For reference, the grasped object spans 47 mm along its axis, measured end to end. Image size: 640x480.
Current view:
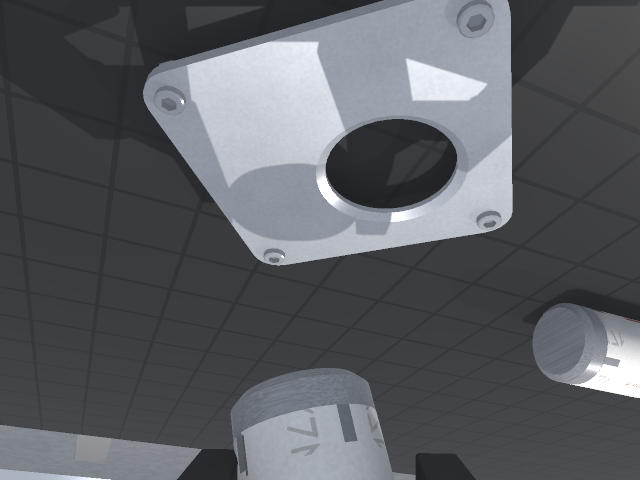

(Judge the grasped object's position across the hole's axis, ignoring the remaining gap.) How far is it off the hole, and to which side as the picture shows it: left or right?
19.4 mm to the left

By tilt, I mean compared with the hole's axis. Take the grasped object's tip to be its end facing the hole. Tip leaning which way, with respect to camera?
Toward the camera.

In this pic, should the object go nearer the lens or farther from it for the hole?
Nearer

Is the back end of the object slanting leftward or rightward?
It slants rightward.
